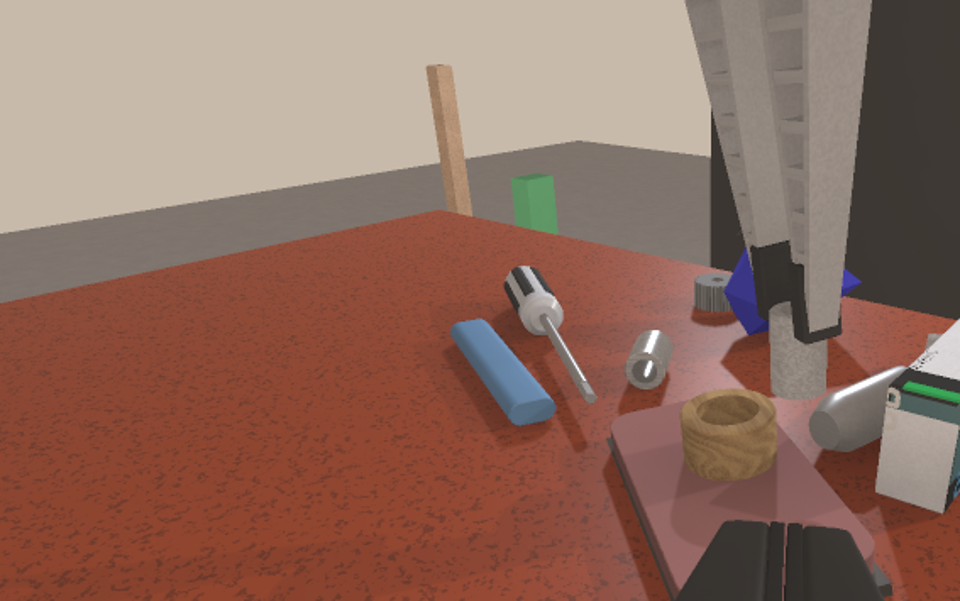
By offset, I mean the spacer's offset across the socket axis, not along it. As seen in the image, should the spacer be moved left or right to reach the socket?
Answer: Left
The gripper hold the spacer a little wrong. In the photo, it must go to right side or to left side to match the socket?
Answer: Left side
